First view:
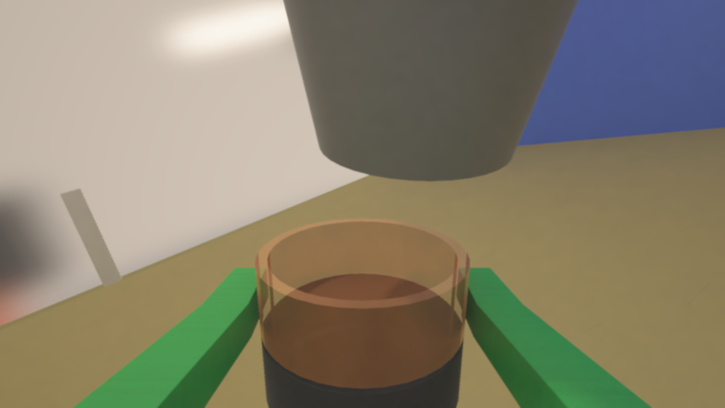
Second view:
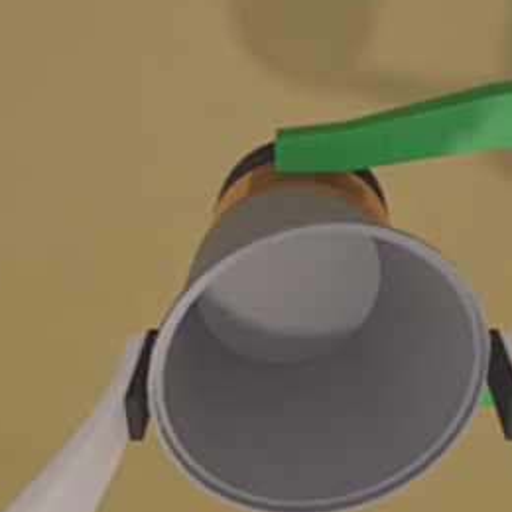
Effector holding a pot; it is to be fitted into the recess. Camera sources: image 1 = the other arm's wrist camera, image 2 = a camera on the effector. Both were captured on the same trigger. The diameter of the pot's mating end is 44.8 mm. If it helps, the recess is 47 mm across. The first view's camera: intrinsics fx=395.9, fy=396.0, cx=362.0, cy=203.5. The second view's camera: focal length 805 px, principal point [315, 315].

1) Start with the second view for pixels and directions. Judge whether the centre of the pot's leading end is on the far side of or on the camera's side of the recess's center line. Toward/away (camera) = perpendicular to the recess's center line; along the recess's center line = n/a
camera's side

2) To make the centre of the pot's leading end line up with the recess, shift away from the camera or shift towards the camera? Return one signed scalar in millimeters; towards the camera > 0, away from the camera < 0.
-12

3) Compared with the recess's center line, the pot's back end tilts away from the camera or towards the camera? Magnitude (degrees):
1° towards

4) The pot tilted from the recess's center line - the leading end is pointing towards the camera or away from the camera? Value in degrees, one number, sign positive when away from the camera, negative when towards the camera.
+1

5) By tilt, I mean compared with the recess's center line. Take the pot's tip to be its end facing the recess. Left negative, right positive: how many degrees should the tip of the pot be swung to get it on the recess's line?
10°

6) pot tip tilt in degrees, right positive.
-10
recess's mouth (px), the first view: [362, 252]
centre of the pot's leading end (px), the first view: [413, 142]
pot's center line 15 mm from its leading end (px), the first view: [418, 77]
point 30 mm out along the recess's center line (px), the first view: [362, 132]
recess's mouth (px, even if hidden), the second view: [299, 275]
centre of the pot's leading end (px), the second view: [288, 281]
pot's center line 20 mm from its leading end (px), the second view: [303, 323]
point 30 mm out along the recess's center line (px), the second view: [297, 333]
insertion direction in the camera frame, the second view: [0.00, -0.49, 0.87]
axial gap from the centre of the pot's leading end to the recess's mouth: 27 mm
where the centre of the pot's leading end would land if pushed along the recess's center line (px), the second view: [291, 233]
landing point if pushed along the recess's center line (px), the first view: [409, 249]

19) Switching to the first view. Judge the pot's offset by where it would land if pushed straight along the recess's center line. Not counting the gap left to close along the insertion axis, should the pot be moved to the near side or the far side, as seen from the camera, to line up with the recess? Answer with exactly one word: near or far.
near

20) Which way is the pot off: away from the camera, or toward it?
away
